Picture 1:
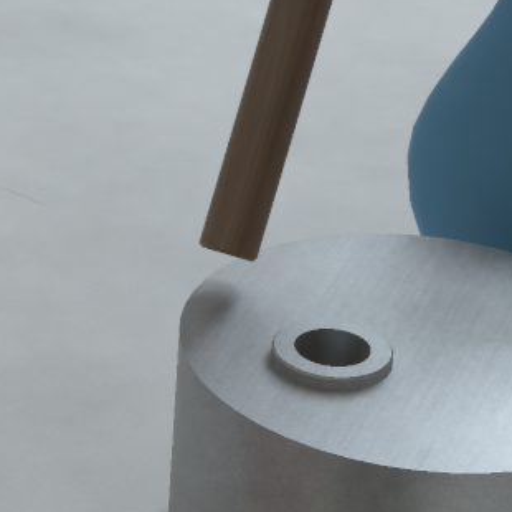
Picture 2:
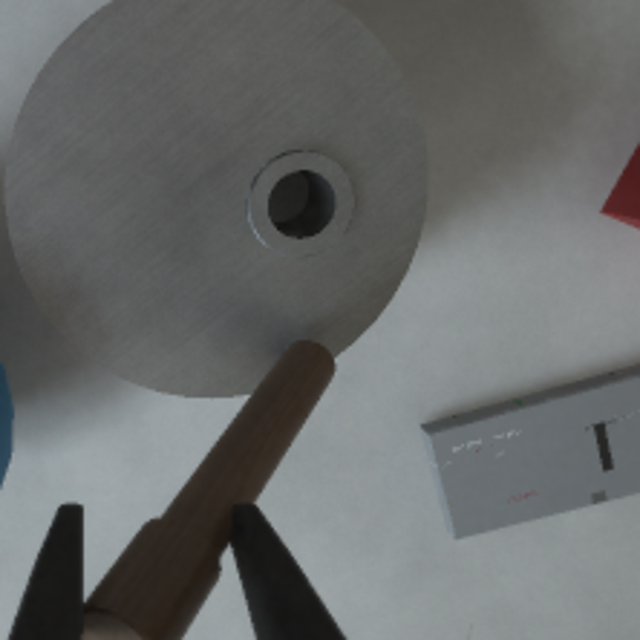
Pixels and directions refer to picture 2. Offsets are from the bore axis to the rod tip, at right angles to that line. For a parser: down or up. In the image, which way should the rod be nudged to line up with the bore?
up
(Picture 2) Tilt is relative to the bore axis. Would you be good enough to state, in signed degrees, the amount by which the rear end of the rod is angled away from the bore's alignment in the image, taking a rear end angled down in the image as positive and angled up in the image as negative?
+15.6°
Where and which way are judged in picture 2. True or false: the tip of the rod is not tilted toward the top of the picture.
False
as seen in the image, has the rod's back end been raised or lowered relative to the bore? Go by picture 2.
it's been lowered.
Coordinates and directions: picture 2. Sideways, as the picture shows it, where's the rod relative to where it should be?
Too far right
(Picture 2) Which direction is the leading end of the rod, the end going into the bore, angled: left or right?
right
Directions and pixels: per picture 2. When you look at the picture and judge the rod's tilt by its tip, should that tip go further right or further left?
The tip should go further left.
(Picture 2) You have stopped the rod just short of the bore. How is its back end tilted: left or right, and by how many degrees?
Left, 25.1°
